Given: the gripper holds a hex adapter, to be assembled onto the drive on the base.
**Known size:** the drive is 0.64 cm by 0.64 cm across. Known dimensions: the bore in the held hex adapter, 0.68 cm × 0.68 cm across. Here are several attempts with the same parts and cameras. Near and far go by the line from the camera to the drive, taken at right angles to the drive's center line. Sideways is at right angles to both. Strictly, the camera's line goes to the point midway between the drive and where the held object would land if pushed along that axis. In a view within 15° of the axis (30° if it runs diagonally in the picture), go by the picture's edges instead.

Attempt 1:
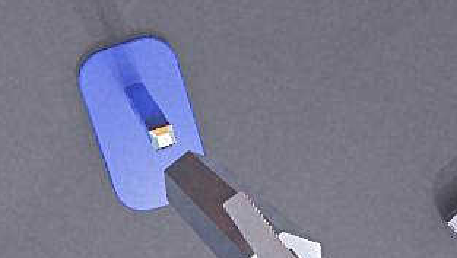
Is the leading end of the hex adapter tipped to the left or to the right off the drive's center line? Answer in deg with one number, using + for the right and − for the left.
-8
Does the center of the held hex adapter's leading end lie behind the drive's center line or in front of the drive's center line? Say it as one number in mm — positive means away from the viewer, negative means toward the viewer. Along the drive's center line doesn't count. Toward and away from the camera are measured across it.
-1.3

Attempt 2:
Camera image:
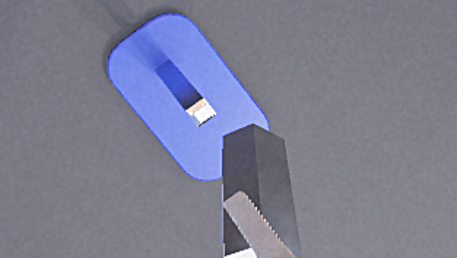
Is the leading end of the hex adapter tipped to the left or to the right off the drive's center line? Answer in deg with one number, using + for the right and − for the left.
17
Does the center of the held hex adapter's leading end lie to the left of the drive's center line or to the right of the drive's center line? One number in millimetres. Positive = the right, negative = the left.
3.1
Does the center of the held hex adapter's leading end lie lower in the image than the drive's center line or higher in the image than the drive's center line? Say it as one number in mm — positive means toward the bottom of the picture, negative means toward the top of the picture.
-2.3

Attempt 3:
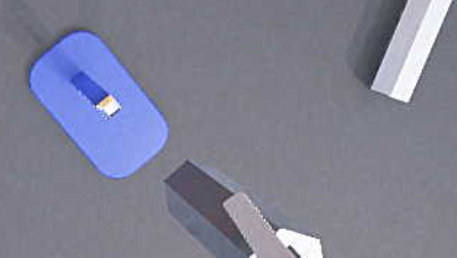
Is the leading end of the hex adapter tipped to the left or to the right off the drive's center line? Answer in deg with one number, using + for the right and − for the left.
0
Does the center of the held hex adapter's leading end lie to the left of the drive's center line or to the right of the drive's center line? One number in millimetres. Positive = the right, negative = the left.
1.2
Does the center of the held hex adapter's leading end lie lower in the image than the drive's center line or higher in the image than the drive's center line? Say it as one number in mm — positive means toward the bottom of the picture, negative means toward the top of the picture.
2.5

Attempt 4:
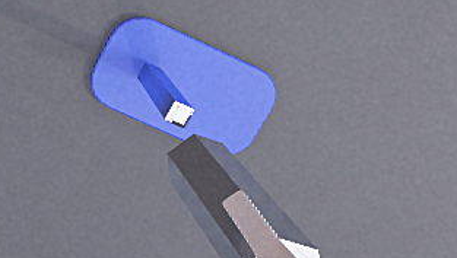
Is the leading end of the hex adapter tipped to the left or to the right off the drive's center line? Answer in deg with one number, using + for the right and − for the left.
-5
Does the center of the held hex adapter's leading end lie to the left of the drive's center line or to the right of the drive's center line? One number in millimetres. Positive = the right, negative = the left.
-4.2
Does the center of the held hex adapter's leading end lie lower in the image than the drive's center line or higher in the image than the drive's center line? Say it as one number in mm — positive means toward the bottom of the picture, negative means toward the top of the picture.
0.2

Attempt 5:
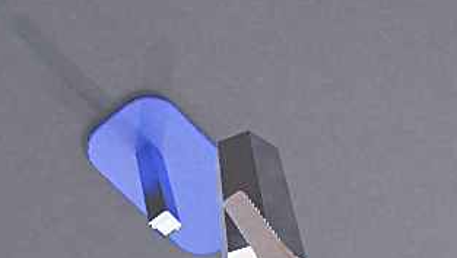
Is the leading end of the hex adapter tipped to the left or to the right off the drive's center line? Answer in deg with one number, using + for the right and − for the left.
8
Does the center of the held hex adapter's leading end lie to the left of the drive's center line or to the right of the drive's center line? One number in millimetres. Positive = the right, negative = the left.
24.2
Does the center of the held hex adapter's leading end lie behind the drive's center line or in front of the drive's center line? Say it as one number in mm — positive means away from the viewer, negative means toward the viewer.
-21.1

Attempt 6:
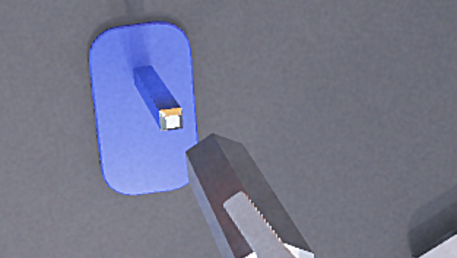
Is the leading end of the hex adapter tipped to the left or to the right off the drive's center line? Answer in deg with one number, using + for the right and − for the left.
2
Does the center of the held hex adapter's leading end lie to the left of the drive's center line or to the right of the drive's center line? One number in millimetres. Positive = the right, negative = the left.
3.7
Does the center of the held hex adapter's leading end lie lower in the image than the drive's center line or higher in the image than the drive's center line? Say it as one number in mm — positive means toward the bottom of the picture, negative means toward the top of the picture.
-0.7

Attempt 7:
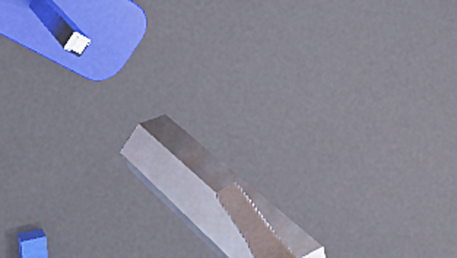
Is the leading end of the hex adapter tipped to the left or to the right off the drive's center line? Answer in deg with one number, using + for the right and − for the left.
-6
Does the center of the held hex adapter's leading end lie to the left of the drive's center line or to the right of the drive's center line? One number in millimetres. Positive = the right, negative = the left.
-2.9

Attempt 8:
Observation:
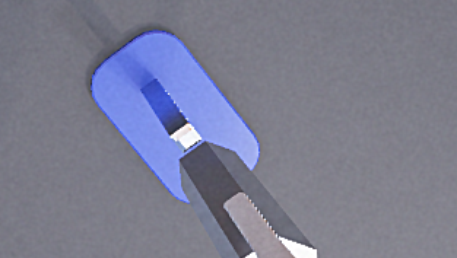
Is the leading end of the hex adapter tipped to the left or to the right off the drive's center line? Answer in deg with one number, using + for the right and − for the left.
0
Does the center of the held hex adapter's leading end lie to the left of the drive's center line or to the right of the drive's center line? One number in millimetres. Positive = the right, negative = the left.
0.0
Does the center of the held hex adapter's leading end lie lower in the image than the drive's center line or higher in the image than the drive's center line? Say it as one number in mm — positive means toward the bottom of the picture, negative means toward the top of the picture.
0.0
